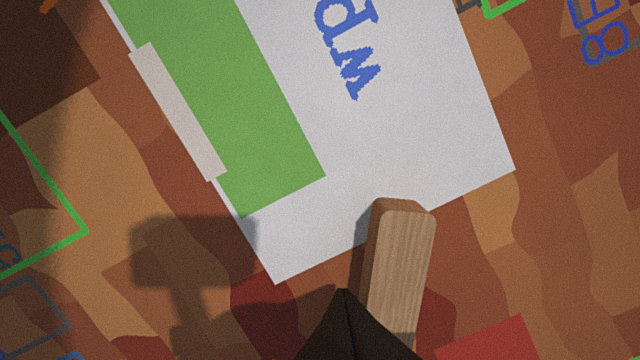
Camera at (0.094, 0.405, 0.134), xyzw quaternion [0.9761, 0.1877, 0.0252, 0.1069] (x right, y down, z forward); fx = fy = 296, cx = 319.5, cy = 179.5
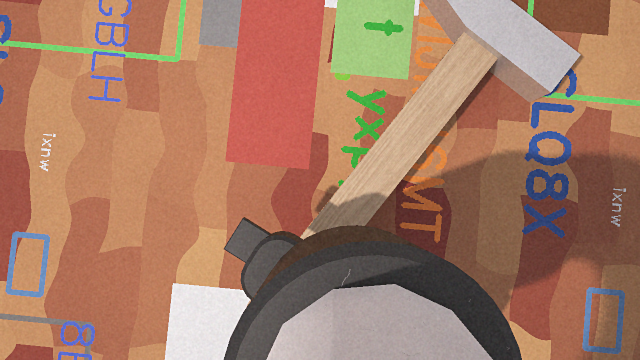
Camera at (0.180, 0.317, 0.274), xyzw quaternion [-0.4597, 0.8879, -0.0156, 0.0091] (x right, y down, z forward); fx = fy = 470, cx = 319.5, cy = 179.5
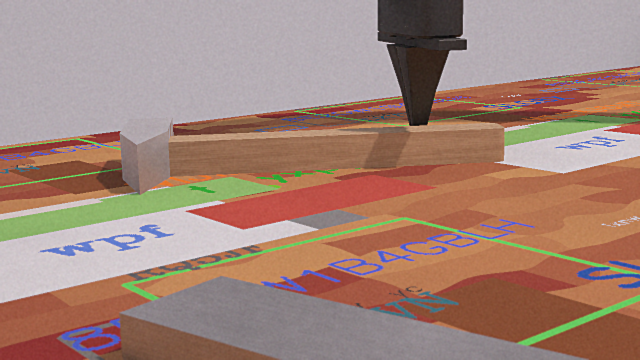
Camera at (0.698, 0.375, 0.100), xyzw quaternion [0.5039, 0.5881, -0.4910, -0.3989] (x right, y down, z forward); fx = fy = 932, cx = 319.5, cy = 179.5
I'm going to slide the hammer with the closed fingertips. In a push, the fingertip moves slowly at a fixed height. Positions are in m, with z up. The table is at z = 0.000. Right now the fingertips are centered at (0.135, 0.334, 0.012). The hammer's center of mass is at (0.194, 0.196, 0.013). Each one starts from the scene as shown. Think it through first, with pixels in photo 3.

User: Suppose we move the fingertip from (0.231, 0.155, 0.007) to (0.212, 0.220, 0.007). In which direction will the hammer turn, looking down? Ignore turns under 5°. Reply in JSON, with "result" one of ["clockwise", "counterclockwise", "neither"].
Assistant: Center of mass: (168, 150)
Path: (75, 171) to (200, 165)
Looking along the push, its line passes 0.023 m right of the center of mass.
Pushing on the right turns it counterclockwise.
Answer: {"result": "counterclockwise"}

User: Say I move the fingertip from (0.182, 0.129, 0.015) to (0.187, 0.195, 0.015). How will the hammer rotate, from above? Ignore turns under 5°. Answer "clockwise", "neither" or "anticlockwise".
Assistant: Center of mass: (168, 150)
Path: (69, 142) to (171, 144)
Looking along the push, its line passes 0.007 m left of the center of mass.
Pushing on the left turns it clockwise.
Answer: clockwise

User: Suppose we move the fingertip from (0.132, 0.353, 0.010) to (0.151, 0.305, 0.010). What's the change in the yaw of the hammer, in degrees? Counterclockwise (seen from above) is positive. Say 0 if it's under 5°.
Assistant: Center of mass: (168, 150)
Path: (450, 137) to (367, 142)
Looking along the push, its line passes 0.001 m right of the center of mass.
That leaves almost no lever to turn it.
Answer: 0

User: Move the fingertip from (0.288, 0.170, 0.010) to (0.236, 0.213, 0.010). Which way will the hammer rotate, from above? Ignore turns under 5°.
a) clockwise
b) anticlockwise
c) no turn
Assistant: Center of mass: (168, 150)
Path: (53, 189) to (174, 169)
Looking along the push, its line passes 0.040 m right of the center of mass.
Pushing on the right turns it counterclockwise.
Answer: b

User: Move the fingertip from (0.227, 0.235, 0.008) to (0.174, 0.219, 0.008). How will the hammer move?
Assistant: Center of mass: (168, 150)
Path: (219, 169) to (219, 152)
Looking along the push, its line passes 0.029 m right of the center of mass.
Pushing on the right turns it counterclockwise.
Answer: It slides, and turns counterclockwise by about 35° (seen from above).

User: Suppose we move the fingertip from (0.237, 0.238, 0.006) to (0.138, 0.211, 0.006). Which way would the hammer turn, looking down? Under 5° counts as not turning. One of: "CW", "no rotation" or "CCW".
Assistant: Center of mass: (168, 150)
Path: (219, 177) to (222, 145)
Looking along the push, its line passes 0.030 m right of the center of mass.
Pushing on the right turns it counterclockwise.
Answer: CCW

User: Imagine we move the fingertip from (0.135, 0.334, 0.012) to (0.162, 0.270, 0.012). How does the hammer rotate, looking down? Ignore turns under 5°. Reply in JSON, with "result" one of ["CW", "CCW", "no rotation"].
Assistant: Center of mass: (168, 150)
Path: (418, 135) to (307, 142)
Looking along the push, its line passes 0.001 m right of the center of mass.
That leaves almost no lever to turn it.
Answer: {"result": "no rotation"}
